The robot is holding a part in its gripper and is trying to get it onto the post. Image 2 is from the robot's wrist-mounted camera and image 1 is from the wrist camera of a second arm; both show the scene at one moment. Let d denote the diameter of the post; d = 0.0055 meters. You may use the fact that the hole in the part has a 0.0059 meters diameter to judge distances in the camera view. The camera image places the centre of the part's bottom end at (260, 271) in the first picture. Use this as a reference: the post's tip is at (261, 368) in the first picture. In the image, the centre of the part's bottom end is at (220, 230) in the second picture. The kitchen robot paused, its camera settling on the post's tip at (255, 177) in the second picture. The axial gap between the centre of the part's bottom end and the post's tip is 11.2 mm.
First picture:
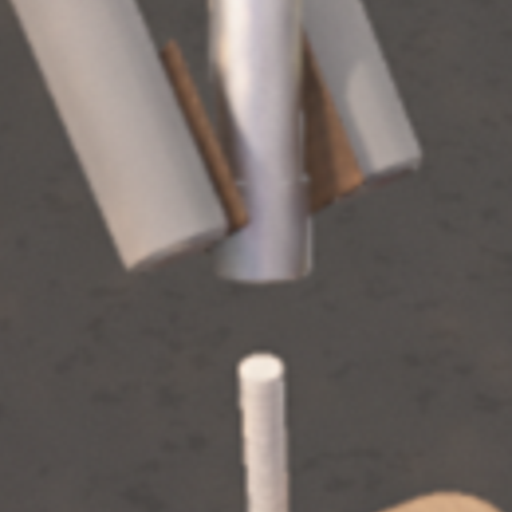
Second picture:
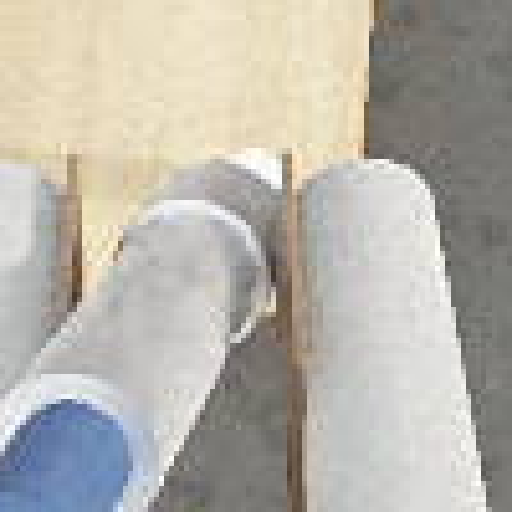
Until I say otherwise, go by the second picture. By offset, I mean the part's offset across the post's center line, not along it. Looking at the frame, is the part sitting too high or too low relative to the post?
Too low

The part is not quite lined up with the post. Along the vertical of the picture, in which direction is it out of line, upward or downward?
Downward

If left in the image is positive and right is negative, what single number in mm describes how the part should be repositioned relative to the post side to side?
-3.6 mm

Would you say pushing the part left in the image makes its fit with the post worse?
Yes

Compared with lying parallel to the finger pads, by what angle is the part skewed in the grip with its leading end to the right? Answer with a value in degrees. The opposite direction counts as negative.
13

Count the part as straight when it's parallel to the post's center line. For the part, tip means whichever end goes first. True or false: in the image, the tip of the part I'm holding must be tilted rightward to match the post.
False

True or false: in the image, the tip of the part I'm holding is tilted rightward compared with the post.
True

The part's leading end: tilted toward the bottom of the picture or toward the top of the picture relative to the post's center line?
up

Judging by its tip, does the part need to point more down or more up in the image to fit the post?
down
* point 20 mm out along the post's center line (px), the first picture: (254, 240)
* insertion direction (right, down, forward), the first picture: [-0.03, 0.75, 0.66]
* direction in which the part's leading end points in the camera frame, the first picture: [-0.02, 0.94, 0.33]
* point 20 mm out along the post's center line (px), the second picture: (265, 170)
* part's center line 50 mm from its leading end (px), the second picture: (60, 476)
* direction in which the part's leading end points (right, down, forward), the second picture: [0.20, -0.24, 0.95]
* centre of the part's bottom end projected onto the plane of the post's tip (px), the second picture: (217, 230)
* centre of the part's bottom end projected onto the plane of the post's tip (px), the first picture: (264, 340)
